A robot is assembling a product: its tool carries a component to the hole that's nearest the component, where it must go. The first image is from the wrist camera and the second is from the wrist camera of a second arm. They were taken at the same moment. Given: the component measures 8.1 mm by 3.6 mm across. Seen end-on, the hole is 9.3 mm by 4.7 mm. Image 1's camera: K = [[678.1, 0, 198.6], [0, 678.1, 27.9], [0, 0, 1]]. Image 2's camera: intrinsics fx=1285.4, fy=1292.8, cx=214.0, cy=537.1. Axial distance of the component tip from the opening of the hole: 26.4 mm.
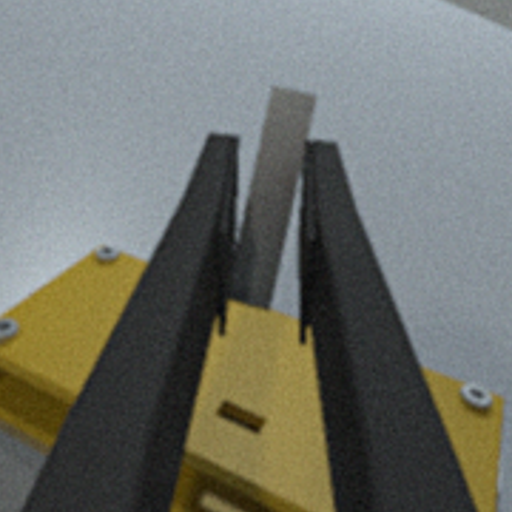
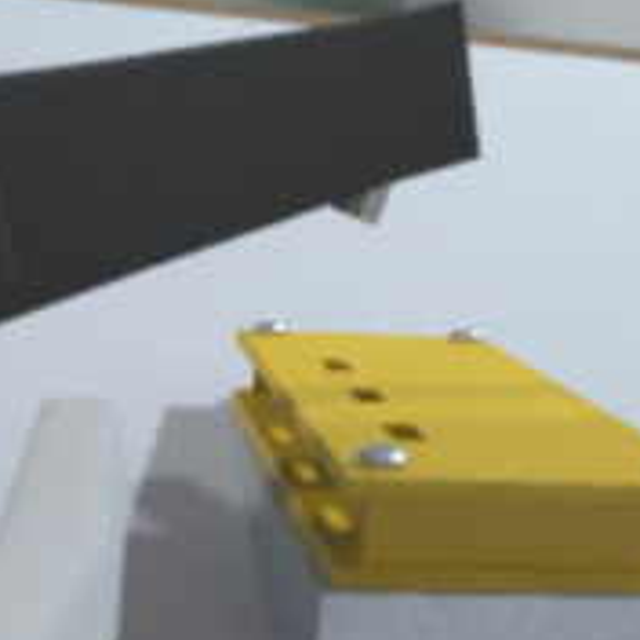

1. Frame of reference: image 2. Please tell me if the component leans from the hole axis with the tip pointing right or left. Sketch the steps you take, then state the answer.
Tip at (352, 218)
10 mm back along its center line: (377, 151)
If it were straight, that would be at (359, 147)
The difference has a component of 18.9 px right
At about 6.9 px/mm, that's 18.9 / 6.9 = 2.7 mm
Its tail end leans asin(2.7 / 10) = 16° that way, so its tip points left
Answer: Left
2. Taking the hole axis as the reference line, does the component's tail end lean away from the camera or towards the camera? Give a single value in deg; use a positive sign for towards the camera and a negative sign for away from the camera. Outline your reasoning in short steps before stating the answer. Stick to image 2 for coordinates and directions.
If it were straight, the component would be seen about 86° from end-on
It's seen about 90° from end-on
Its tail end leans 90 - 86 = 4° away from the camera, so its tip points towards the camera
Answer: -4
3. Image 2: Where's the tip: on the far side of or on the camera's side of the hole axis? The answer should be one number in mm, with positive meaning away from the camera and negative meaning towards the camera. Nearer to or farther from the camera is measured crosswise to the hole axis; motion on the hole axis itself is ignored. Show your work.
Image 2: tip at (352, 218), hole at (367, 395)
Image 1: tip at (247, 303), hole at (240, 416)
Let g be the gap along the axis, d the offset away from image 2's camera, and s the offset to the right in image 2
s ≈ -4.7 mm
In image 2 it looks 25.7 mm out along the axis: 0.98 g + 0.21 d = 25.7
In image 1 it looks -1.7 mm across the axis (right is positive): -0.86 d + 0.51 s = -1.7
Solving: g = 26.4 mm, d = -0.8 mm
Answer: -0.8
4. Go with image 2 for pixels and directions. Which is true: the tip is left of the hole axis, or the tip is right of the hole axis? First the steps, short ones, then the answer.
Tip at (352, 218), hole at (367, 395)
Gap along the axis ≈ 26.4 mm
Pushed straight in, it lands at (336, 394)
Its miss has a component of 30.5 px left
Scale that way ≈ 6.5 px/mm
Offset = 30.5 / 6.5 = 4.7 mm
Answer: Left
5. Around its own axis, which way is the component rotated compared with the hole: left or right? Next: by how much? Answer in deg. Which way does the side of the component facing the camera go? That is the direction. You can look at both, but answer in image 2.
Right, 20°
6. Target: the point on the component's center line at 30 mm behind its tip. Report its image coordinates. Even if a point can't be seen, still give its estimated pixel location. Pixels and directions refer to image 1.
(283, 137)
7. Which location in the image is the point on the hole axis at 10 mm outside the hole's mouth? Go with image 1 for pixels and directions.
(247, 370)
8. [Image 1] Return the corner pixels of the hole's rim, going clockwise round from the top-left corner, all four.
(224, 399), (267, 419), (258, 435), (213, 414)
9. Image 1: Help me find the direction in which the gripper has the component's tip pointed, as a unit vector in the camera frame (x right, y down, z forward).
[-0.23, 0.97, -0.07]
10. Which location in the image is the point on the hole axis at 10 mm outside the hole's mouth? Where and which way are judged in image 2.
(373, 331)
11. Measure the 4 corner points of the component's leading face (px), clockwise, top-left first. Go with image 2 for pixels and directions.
(329, 209), (348, 216), (376, 227), (357, 220)
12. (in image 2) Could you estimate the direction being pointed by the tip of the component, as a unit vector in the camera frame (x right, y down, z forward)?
[-0.34, 0.90, 0.27]
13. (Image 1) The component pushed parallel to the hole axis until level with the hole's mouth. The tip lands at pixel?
(229, 432)
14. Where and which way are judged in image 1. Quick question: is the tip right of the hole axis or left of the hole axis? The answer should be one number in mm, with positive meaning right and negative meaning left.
-1.7
